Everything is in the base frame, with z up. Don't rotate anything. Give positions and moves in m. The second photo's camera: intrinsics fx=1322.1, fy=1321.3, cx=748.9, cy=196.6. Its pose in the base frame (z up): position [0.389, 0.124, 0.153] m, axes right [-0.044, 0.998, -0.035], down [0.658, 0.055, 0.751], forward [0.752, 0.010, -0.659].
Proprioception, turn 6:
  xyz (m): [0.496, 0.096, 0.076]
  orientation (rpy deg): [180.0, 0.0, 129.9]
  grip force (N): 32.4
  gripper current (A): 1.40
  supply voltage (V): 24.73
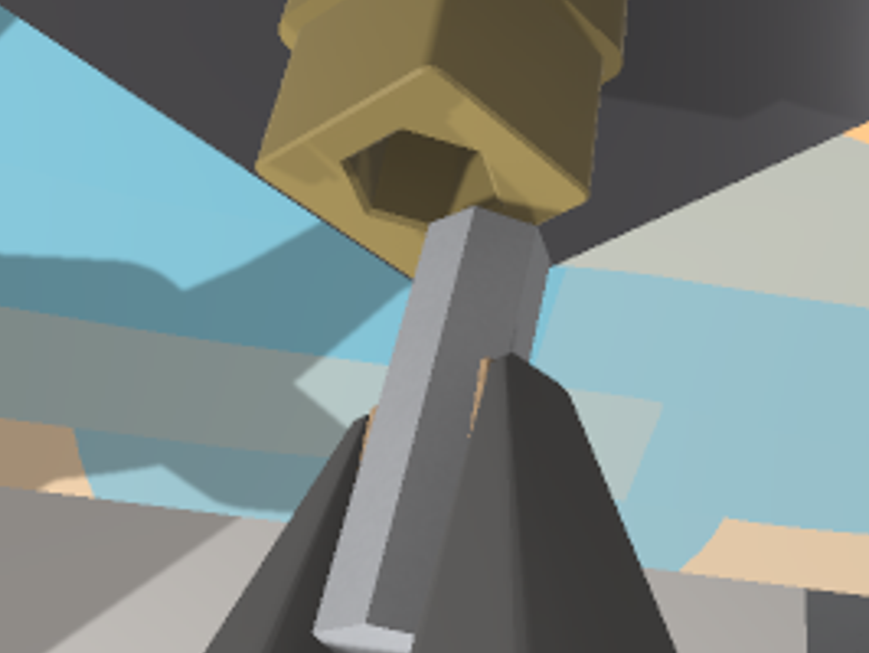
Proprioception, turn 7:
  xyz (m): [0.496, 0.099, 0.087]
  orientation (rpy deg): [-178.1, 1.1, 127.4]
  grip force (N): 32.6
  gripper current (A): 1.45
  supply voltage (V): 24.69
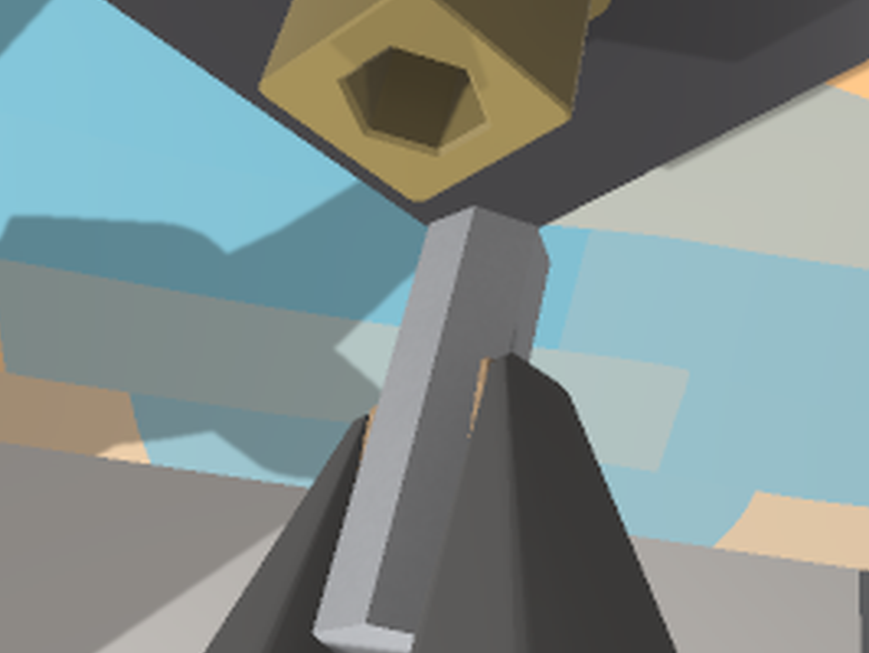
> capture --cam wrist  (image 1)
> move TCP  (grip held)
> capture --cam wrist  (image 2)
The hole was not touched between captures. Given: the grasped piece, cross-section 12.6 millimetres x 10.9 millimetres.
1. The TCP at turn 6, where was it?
[0.496, 0.096, 0.076]
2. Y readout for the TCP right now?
0.099
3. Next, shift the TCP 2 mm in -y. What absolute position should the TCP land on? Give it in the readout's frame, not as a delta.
[0.496, 0.097, 0.087]
